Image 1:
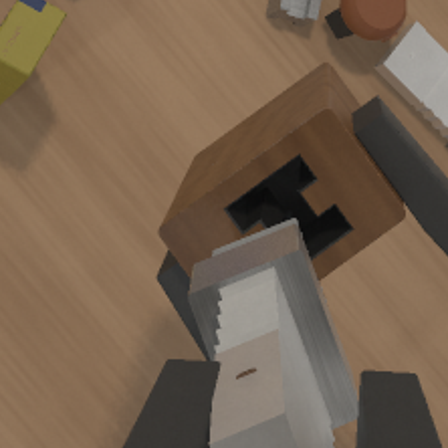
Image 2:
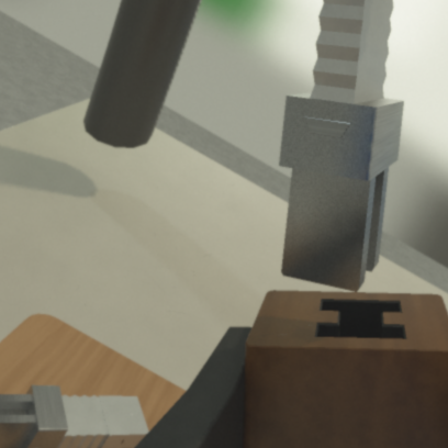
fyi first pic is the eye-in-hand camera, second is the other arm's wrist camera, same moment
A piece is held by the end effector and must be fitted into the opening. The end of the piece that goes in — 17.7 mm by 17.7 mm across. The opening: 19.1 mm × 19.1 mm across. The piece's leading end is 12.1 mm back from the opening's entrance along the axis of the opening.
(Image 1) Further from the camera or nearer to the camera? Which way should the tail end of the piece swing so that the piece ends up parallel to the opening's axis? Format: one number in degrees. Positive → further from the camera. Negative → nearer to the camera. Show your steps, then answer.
If it were straight, the piece would be seen about 21° from end-on
It's seen about 19° from end-on
Its tail end leans 21 - 19 = 2° nearer to the camera, so its tip points further from the camera
Answer: +2
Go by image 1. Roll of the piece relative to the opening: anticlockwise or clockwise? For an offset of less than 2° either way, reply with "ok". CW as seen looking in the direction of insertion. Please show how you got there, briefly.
Across its tip, its midline runs from (230, 289) to (308, 257)
Matched to the opening, that would run from (235, 299) to (303, 247)
So it's rolled about 16° clockwise
Answer: Clockwise
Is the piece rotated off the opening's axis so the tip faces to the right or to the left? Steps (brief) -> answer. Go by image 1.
Tip at (269, 273)
50 mm back along its center line: (277, 384)
If it were straight, that would be at (252, 395)
The difference has a component of 23.3 px to the right
At about 6.55 px/mm, that's 23.3 / 6.55 = 3.6 mm
Its tail end leans asin(3.6 / 50) = 4° that way, so its tip points to the left
Answer: Left
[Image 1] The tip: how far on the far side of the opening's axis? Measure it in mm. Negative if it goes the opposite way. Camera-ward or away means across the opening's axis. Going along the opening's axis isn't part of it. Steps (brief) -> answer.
Image 1: tip at (269, 273), opening at (288, 219)
Image 2: tip at (331, 270), opening at (360, 317)
Let g be the gap along the axis, d the offset away from image 1's camera, and s the offset to the right in image 1
s ≈ -2.5 mm
In image 1 it looks 10.7 mm out along the axis: 0.3 g + 0.95 d + 0.02 s = 10.7
In image 2 it looks 9.5 mm out along the axis: 0.91 g - 0.3 d - 0.27 s = 9.5
Solving: g = 12.2 mm, d = 7.5 mm
Answer: +7.5
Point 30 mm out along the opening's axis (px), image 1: (283, 271)
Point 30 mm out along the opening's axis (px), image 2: (364, 189)
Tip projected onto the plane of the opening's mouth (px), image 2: (330, 323)
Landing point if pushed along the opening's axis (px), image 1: (272, 252)
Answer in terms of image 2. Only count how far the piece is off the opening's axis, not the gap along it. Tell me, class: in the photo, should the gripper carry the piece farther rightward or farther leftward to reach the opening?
It should carry it farther rightward.
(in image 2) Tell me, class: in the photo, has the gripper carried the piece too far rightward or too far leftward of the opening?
It has carried it too far leftward.
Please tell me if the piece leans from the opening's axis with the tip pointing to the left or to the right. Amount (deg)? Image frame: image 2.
5° left
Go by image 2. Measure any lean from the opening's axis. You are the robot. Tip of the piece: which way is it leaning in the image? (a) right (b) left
b
